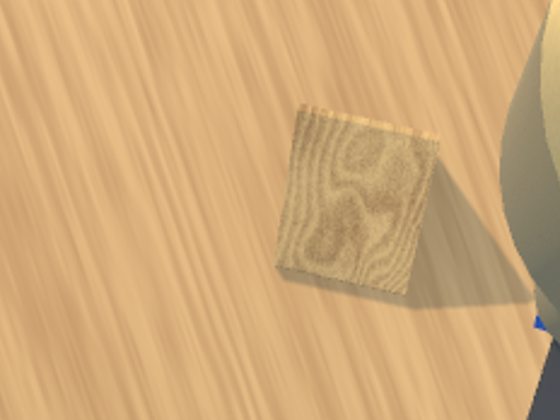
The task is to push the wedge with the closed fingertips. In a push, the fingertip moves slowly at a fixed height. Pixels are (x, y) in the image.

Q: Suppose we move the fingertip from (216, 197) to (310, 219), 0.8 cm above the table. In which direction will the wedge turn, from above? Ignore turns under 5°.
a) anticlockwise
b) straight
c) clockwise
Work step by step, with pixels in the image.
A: In the image, it goes mostly right.
The center of mass is at (359, 185).
The push's line passes below the center of mass.
Pushing right, below the center of mass, turns it counterclockwise.
Answer: a
